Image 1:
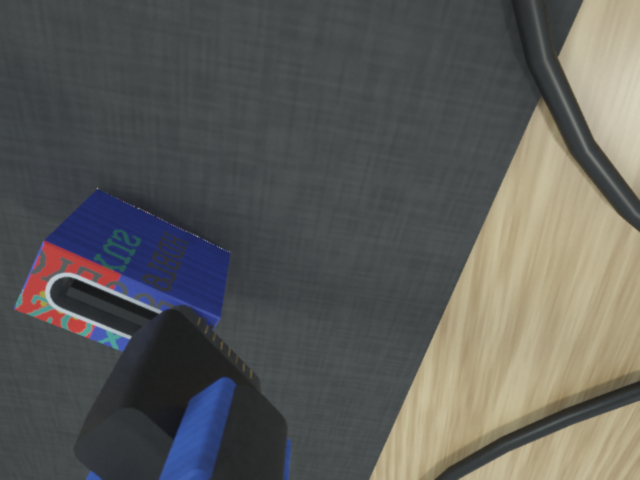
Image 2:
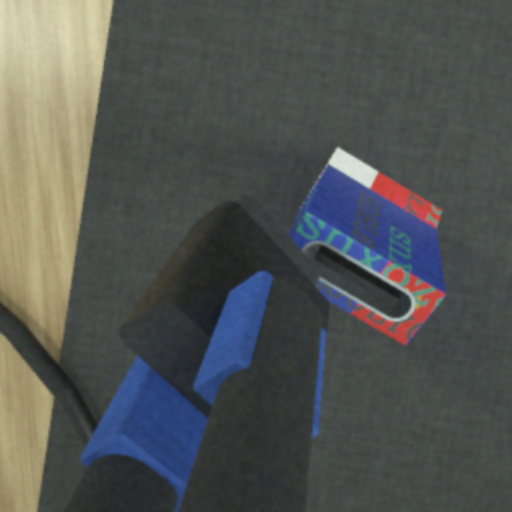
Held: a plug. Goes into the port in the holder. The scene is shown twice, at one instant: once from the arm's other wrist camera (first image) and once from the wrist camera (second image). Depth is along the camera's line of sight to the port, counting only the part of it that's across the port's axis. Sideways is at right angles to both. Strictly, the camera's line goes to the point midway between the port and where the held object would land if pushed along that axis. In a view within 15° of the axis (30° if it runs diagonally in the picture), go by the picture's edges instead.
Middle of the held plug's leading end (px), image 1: [213, 353]
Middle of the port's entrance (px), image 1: [119, 314]
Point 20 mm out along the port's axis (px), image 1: [91, 370]
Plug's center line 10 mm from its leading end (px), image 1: [208, 377]
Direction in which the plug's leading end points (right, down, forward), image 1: [-0.08, -0.31, 0.95]
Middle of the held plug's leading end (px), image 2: [275, 241]
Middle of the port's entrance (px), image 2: [357, 281]
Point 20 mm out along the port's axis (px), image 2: [348, 334]
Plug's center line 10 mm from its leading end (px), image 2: [265, 265]
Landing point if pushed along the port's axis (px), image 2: [277, 238]
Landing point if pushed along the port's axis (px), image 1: [214, 349]
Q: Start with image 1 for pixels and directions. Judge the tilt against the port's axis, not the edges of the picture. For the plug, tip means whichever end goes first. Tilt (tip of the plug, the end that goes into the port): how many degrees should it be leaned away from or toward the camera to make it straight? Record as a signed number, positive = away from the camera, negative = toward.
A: -4°
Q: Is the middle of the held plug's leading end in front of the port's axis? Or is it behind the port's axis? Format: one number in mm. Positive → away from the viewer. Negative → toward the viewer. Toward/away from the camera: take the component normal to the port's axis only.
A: +3
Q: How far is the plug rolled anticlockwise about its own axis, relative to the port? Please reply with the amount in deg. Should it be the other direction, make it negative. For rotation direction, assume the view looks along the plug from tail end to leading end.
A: -22
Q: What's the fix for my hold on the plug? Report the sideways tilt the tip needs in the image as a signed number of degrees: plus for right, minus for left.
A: -3°
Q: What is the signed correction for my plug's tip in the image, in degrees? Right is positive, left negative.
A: -3°
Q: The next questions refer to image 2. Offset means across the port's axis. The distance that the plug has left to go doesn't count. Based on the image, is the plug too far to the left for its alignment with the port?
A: Yes
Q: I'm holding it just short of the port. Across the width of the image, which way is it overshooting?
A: To the left.
